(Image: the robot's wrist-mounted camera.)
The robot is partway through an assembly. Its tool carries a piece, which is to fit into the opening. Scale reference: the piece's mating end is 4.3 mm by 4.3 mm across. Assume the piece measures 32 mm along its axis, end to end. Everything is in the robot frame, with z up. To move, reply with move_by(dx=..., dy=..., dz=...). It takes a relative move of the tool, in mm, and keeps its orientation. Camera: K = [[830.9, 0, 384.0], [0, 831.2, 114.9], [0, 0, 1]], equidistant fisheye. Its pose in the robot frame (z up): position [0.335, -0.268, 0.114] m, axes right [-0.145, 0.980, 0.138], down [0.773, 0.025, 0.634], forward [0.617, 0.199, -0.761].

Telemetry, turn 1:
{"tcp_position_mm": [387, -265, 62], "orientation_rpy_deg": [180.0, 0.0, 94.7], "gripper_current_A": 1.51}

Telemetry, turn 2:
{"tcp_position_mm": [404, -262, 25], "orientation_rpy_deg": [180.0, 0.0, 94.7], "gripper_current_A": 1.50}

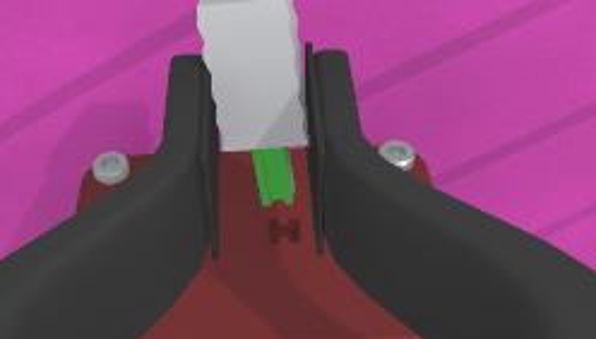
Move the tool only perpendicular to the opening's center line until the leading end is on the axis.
move_by(dx=0, dy=1, dz=-2)
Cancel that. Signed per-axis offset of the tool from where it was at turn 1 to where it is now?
[17, 3, -37]
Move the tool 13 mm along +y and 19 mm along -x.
move_by(dx=-19, dy=13, dz=0)
